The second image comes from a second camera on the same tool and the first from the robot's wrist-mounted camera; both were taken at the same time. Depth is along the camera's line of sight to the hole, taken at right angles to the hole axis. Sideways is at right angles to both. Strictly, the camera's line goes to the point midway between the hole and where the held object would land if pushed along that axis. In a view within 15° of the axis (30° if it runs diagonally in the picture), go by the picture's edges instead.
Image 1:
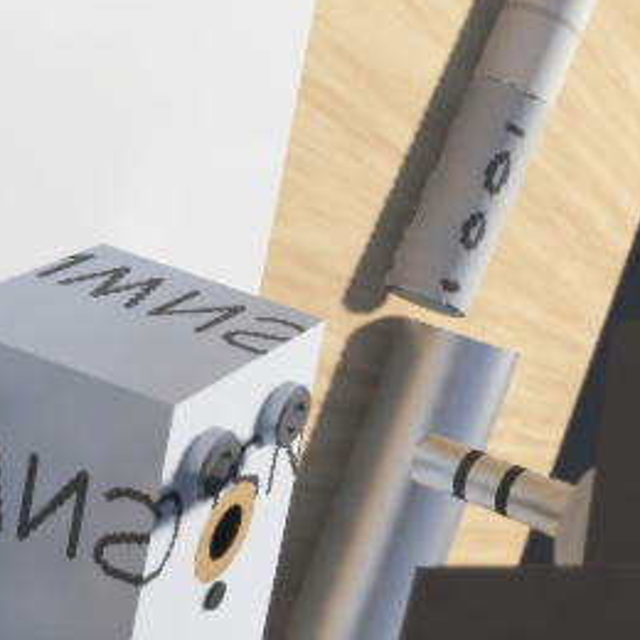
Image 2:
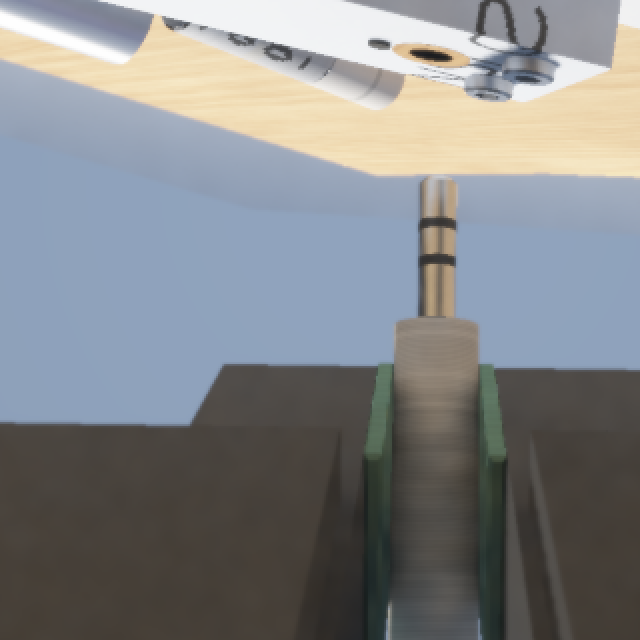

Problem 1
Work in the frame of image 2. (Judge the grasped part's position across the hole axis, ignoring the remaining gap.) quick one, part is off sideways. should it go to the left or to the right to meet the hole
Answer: to the left
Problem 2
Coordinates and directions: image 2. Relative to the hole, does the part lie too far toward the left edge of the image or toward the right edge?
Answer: It lies too far toward the right edge.
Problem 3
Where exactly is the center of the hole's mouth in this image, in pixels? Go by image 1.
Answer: (225, 531)
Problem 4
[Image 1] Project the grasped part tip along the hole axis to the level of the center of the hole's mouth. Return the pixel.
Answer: (306, 414)
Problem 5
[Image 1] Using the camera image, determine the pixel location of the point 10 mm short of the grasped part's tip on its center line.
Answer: (536, 500)
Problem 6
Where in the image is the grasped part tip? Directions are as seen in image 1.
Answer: (419, 455)
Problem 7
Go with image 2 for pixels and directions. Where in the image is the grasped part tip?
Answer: (438, 179)
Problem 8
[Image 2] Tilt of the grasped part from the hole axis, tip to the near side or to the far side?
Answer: Far side
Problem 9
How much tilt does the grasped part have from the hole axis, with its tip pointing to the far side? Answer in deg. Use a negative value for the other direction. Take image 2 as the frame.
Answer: 10
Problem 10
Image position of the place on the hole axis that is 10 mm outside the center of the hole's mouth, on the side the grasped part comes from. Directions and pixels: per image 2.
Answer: (412, 166)
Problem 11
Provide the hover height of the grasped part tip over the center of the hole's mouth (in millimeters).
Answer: 9.1 mm
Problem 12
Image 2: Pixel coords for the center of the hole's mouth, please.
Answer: (431, 54)
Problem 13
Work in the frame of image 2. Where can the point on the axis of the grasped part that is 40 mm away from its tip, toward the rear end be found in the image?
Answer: (433, 628)
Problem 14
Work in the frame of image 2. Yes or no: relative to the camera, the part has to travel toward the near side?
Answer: Yes
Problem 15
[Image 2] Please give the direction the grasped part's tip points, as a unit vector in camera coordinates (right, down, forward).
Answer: [0.02, -0.95, 0.31]
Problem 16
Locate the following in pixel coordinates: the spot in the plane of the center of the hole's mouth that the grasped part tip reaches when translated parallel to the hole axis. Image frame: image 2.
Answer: (453, 85)
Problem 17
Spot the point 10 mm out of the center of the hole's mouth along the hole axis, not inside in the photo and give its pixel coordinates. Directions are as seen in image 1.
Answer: (356, 581)
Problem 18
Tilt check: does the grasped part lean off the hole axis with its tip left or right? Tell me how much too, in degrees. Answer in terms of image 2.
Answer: Left, 8°
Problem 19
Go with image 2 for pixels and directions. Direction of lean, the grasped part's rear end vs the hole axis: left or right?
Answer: Right
